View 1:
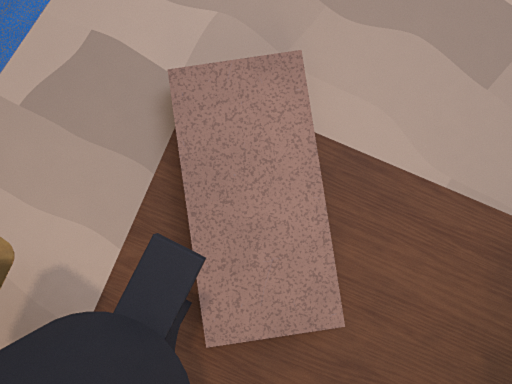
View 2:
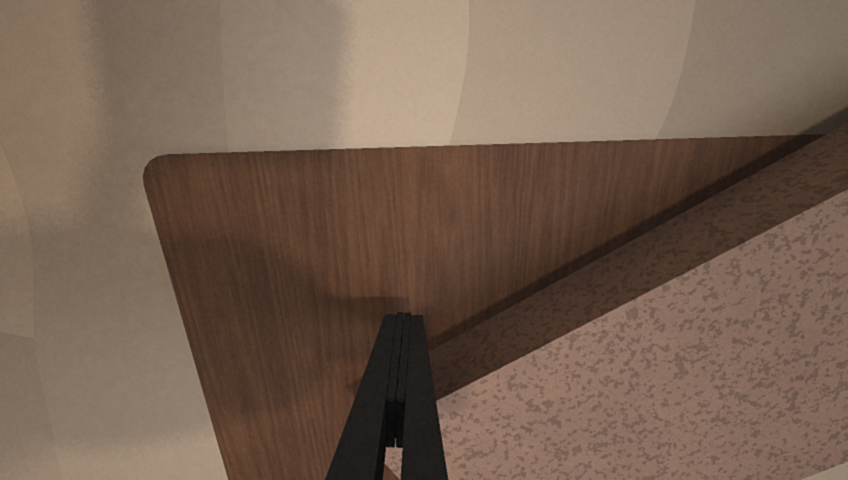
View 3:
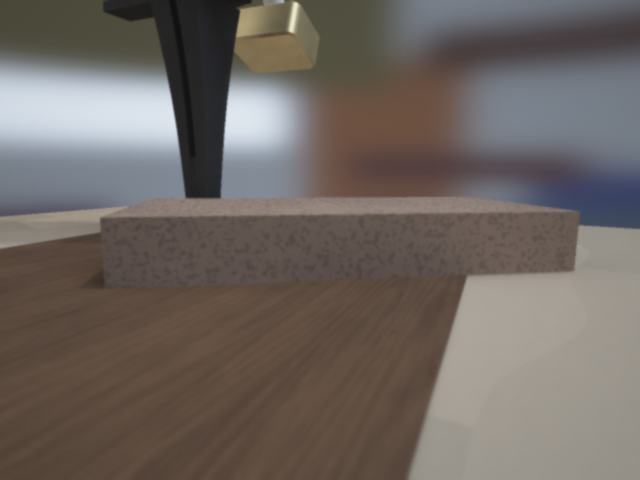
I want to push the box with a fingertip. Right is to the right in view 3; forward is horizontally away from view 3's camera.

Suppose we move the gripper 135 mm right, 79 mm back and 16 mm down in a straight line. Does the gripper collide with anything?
Yes.
